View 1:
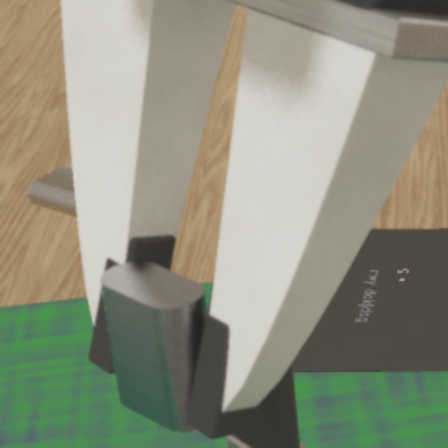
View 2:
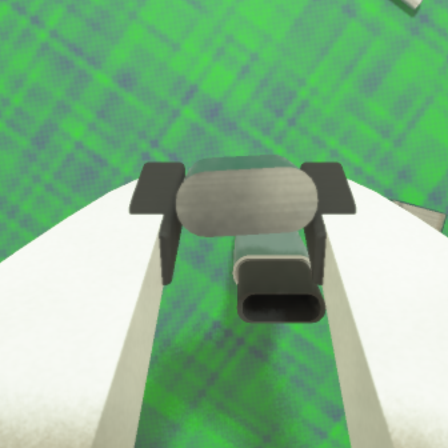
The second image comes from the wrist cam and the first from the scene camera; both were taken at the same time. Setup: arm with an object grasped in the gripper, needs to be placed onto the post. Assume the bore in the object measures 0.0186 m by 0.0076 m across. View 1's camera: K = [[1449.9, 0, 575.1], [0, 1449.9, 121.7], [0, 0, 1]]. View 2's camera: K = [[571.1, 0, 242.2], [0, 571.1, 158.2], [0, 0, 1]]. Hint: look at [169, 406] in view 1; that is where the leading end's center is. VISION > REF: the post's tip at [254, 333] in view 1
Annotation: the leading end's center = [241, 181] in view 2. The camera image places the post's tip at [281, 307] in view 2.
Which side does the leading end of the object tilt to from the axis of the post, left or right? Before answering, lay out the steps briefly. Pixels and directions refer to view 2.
Leading end at [241, 181]
20 mm back along its center line: [245, 198]
If it were straight, that would be at [241, 196]
The difference has a component of 4.9 px right
At about 6.54 px/mm, that's 4.9 / 6.54 = 0.7 mm
Its back end leans asin(0.7 / 20) = 2° that way, so its leading end points left
So: left
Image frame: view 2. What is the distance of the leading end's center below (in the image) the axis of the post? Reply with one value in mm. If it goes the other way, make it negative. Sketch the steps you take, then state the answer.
Leading end at [241, 181], post at [281, 307]
Gap along the axis ≈ 0.5 mm
Pushed straight on, it lands at [241, 181]
Its miss has a component of 126.5 px up in the image
Scale that way ≈ 5.19 px/mm
Offset = 126.5 / 5.19 = 24.4 mm
So: -24.4
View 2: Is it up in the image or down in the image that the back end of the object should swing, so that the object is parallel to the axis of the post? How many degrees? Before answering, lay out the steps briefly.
Leading end at [241, 181]
20 mm back along its center line: [245, 198]
If it were straight, that would be at [241, 196]
The difference has a component of 2.0 px down in the image
At about 6.5 px/mm, that's 2.0 / 6.5 = 0.3 mm
Its back end leans asin(0.3 / 20) = 1° that way, so its leading end points up in the image
So: 1° up
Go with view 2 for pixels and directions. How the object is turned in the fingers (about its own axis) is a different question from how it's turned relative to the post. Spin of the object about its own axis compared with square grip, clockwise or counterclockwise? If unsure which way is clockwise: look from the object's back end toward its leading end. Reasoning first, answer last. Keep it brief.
Across its leading end, its midline runs from [186, 184] to [296, 178]
Square in the fingers, that would run from [186, 181] to [296, 181]
So it's rolled about 3° counterclockwise
So: counterclockwise
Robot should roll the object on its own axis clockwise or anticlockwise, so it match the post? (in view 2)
clockwise
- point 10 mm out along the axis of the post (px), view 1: [249, 287]
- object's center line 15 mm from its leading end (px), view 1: [158, 330]
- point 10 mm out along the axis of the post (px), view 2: [285, 326]
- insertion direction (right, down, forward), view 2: [0.00, -0.07, 1.00]
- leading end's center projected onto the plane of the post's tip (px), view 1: [169, 408]
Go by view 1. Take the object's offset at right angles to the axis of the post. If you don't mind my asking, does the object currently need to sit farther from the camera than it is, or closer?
farther
